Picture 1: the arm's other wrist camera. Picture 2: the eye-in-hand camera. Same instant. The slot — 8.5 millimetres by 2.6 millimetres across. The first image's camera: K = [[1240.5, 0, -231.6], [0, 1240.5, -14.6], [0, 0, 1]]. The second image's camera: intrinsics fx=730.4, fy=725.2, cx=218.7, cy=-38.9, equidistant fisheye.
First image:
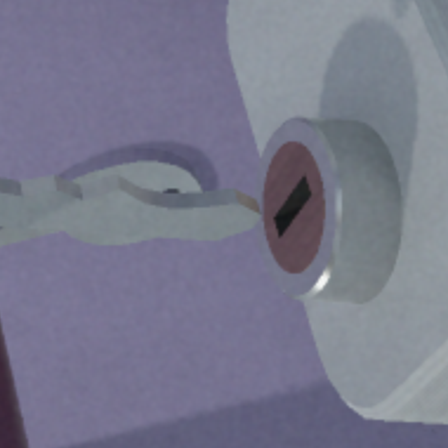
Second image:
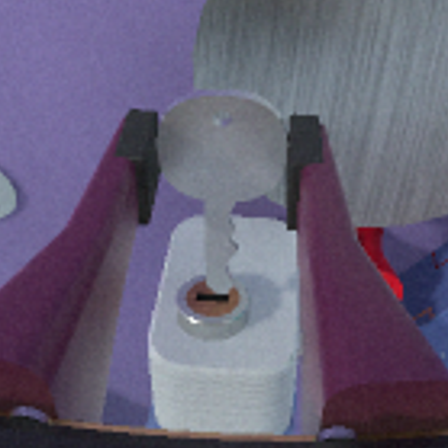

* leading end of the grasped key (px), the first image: [254, 213]
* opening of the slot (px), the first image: [292, 206]
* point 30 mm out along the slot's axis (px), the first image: [9, 187]
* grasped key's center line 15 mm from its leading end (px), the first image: [109, 204]
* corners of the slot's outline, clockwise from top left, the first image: [305, 173], [312, 195], [280, 239], [273, 218]
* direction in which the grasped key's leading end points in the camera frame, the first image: [1.00, 0.07, 0.05]
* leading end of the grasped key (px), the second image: [221, 291]
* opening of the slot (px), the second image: [212, 297]
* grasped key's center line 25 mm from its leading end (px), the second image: [222, 216]
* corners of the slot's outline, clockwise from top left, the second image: [196, 293], [229, 295], [229, 302], [195, 300]
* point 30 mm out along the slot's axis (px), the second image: [212, 209]
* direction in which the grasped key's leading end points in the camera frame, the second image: [0.00, 0.94, 0.34]
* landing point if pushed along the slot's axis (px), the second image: [221, 306]
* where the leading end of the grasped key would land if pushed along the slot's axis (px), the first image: [309, 217]

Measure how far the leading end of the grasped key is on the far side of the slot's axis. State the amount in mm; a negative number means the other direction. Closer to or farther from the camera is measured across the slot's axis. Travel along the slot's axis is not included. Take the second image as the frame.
-3

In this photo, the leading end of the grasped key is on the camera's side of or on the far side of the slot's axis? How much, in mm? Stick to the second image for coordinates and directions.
3 mm to the camera's side

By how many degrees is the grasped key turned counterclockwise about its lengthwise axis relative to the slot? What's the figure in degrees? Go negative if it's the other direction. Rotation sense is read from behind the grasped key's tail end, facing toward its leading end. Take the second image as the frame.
2

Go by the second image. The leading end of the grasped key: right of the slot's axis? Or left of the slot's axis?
right
